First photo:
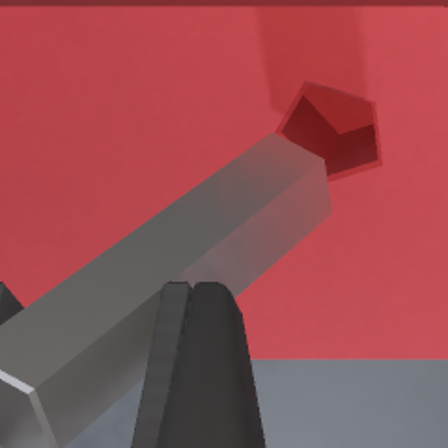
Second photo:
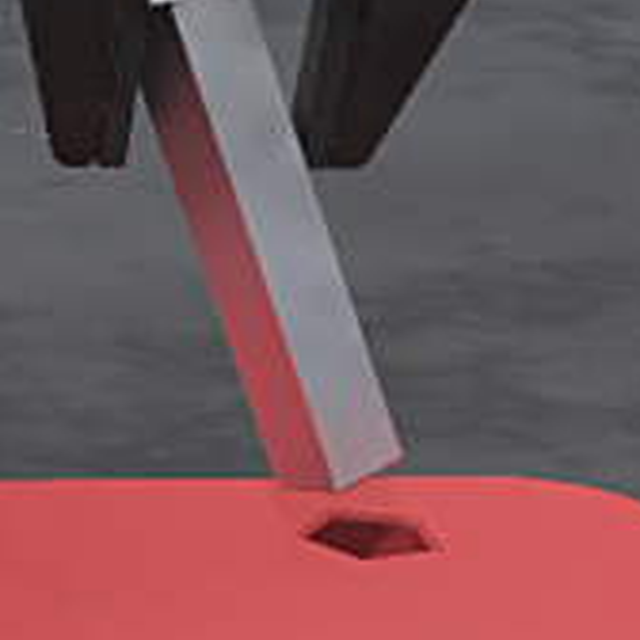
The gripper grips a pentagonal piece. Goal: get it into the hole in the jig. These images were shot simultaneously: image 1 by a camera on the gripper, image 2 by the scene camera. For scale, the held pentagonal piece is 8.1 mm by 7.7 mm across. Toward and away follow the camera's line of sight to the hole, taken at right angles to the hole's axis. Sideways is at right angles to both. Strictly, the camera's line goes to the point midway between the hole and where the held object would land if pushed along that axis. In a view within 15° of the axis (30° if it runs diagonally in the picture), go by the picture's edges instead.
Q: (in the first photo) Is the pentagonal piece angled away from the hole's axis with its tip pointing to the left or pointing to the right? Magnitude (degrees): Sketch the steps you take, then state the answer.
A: Tip at (295, 177)
30 mm back along its center line: (37, 381)
If it were straight, that would be at (203, 399)
The difference has a component of 167.2 px to the left
At about 16.85 px/mm, that's 167.2 / 16.85 = 9.9 mm
Its rear end leans asin(9.9 / 30) = 19° that way, so its tip points to the right
Answer: right, 19°

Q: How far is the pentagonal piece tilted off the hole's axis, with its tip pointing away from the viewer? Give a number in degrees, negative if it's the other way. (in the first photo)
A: -11

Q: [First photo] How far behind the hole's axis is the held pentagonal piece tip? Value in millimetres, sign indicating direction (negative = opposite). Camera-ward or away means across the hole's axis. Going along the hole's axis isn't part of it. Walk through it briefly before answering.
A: The first photo: tip at (295, 177), hole at (331, 134)
The second photo: tip at (343, 467), hole at (369, 534)
Let g be the gap along the axis, d the offset away from the first photo's camera, and s the offset to the right in the first photo
s ≈ -1.4 mm
In the first photo it looks 4.6 mm out along the axis: 0.46 g + 0.89 d + 0.01 s = 4.6
In the second photo it looks 4.1 mm out along the axis: 0.94 g - 0.32 d - 0.07 s = 4.1
Solving: g = 5.1 mm, d = 2.5 mm
Answer: 2.5
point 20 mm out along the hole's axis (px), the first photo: (286, 252)
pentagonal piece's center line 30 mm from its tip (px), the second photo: (194, 29)
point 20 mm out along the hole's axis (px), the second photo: (393, 231)
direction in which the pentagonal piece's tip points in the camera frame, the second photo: [0.31, 0.87, 0.39]
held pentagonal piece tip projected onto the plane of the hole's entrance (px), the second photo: (337, 543)
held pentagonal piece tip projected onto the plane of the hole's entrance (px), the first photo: (306, 150)
